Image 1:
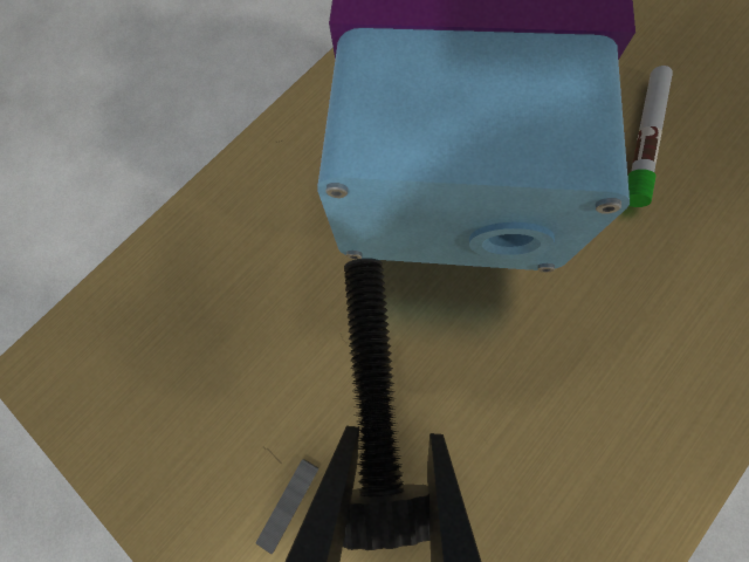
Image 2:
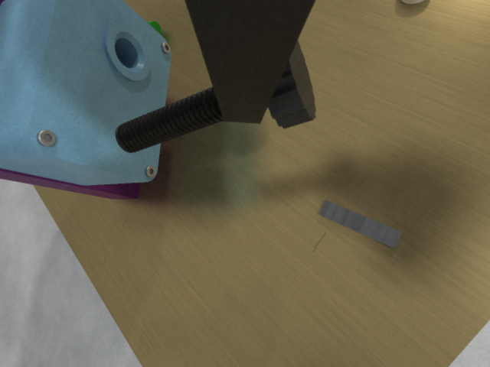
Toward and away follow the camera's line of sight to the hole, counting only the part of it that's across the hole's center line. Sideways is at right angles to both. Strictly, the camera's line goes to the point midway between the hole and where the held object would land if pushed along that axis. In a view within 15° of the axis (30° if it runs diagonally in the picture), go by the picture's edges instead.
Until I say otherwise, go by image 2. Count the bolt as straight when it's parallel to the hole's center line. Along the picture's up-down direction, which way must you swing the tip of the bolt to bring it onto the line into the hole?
Upward

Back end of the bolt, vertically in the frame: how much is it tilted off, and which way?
8°, up

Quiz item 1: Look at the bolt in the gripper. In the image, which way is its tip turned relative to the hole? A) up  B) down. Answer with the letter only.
B

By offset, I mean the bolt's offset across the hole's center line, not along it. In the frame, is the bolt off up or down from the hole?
down

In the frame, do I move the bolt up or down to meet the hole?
up

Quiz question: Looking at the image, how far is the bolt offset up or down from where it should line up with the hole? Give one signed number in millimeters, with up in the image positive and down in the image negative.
-32.5 mm

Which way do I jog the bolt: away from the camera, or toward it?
away

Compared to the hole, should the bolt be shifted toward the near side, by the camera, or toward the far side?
Toward the far side, 29.7 mm.

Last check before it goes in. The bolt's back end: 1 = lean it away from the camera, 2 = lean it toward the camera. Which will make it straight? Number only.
2

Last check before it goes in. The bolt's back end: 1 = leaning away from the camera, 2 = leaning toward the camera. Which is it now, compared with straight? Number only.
1

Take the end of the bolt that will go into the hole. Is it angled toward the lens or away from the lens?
Toward the lens
